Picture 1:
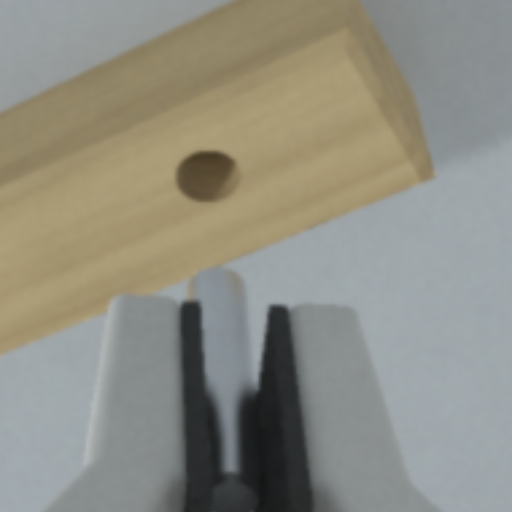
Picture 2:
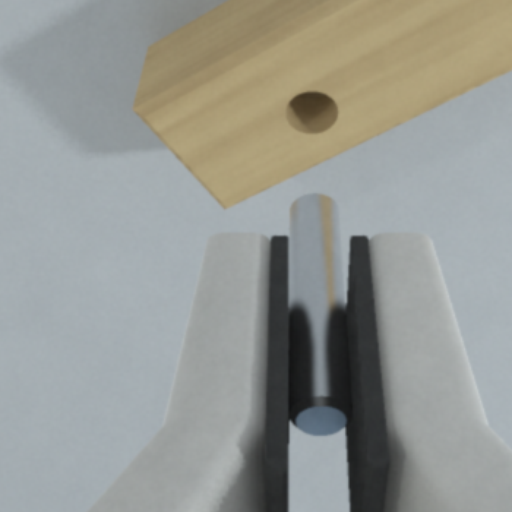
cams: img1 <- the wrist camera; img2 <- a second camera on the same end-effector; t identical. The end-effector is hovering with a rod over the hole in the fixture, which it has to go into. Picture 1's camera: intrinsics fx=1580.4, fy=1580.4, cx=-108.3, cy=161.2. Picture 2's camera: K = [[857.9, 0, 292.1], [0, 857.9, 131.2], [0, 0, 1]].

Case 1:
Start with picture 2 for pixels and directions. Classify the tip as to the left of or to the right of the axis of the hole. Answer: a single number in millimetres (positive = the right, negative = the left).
-0.1

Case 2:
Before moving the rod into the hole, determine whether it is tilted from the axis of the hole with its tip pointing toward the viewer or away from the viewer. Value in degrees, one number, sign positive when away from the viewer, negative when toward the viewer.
0
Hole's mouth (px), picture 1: [207, 176]
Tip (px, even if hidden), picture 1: [216, 285]
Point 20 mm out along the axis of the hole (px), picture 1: [215, 292]
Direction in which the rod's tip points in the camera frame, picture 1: [0.12, -0.58, 0.80]
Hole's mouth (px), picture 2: [311, 113]
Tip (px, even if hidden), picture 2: [314, 208]
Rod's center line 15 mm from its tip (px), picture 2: [317, 303]
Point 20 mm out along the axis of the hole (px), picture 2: [314, 211]
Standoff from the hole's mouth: 19.3 mm
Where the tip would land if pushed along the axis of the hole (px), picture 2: [311, 114]
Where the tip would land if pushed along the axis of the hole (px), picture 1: [208, 175]
